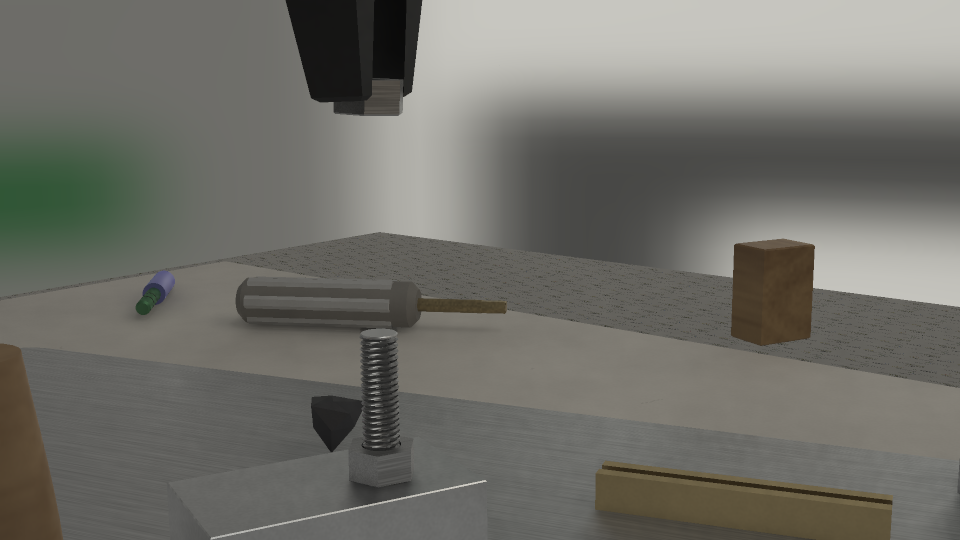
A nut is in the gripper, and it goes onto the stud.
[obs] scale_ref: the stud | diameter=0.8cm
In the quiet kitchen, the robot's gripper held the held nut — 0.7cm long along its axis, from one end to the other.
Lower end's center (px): (368, 113)
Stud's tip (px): (378, 332)
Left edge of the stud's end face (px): (359, 333)
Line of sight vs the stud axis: 76°
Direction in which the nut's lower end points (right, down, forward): [-0.03, 0.98, 0.20]
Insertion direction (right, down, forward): [0.01, 0.98, 0.18]
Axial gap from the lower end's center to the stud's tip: 44.2 mm
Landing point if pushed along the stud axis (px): (374, 332)
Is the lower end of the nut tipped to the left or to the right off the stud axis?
Left
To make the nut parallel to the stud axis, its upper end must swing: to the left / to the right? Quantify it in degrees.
2° left
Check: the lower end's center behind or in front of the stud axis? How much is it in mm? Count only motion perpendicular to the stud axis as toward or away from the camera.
0.6 mm behind
